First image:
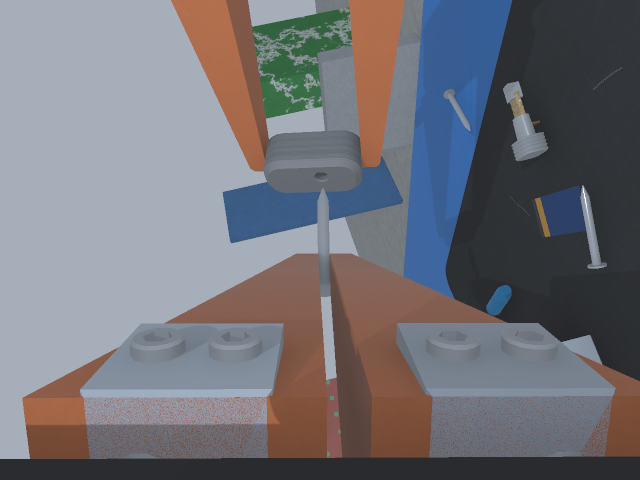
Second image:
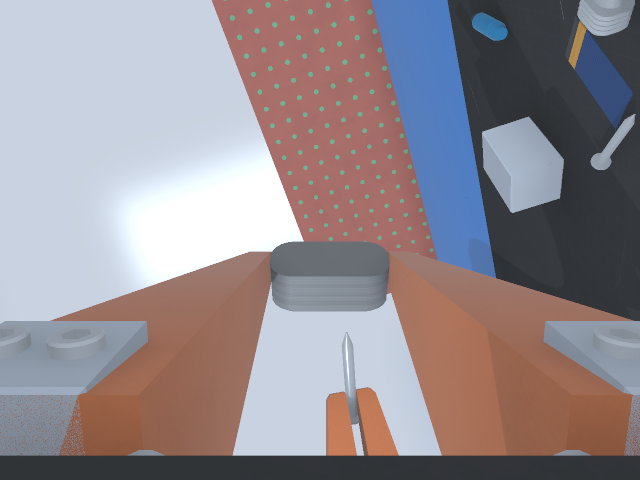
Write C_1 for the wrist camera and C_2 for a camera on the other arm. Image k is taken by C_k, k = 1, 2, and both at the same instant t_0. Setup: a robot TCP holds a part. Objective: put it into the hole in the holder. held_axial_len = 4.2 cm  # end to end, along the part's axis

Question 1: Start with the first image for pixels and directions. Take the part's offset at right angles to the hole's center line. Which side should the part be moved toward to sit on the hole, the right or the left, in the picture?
left
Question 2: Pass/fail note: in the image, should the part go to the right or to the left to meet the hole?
To the left
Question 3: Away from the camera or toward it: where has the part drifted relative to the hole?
Toward it
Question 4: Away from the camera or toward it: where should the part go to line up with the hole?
Away from it
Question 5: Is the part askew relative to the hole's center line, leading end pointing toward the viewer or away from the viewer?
away
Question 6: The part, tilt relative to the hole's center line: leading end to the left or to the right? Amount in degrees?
left, 4 degrees
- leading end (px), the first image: (322, 188)
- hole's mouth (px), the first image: (321, 177)
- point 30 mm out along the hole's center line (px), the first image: (315, 244)
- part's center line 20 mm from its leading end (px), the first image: (323, 234)
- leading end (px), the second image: (346, 332)
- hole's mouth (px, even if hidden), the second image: (340, 300)
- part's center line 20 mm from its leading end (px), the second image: (349, 374)
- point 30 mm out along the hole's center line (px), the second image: (338, 363)
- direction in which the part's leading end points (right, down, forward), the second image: [-0.08, -0.85, -0.52]
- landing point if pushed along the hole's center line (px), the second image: (347, 310)
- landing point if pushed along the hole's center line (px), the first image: (324, 167)
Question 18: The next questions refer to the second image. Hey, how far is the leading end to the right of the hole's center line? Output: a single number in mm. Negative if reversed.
+2
